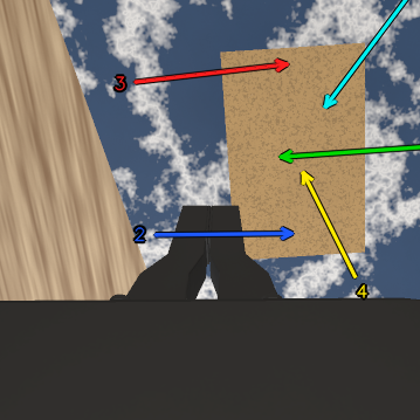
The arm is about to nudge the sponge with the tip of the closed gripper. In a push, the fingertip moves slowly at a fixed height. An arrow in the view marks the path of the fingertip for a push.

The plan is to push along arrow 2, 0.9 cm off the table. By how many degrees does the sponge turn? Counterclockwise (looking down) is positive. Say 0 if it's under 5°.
30
